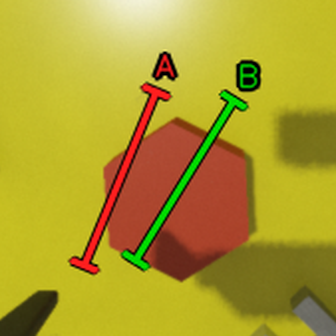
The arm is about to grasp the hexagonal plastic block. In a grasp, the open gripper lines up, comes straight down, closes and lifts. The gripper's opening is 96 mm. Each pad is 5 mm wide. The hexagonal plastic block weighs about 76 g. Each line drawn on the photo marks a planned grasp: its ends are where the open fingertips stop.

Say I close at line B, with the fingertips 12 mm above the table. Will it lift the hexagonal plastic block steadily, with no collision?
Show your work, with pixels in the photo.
Open fingertips: (135, 260) and (233, 100)
Way in: clear.
The fingers overlap it by 9 mm from their tips.
Width at the pads: 68 mm
Once gripped, the pads press on it head-on.
Weight: about 76 g
Center of mass: (179, 196), 3 mm horizontally from the middle of where it's gripped
The pads can hold that.
Answer: Yes.
